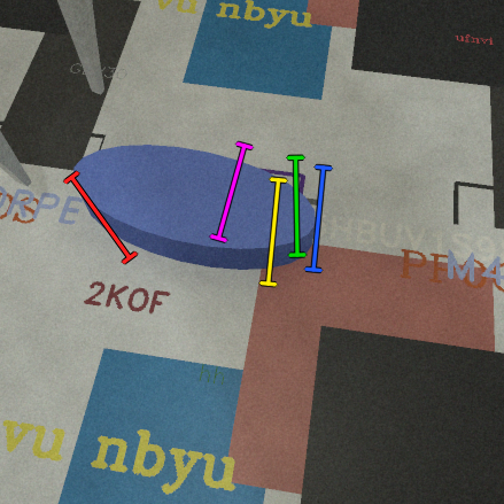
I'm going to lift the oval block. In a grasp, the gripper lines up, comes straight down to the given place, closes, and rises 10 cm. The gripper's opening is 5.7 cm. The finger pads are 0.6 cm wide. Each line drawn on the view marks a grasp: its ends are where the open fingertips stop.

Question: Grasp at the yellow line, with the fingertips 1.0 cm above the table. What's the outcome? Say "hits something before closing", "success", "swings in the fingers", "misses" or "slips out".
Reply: success
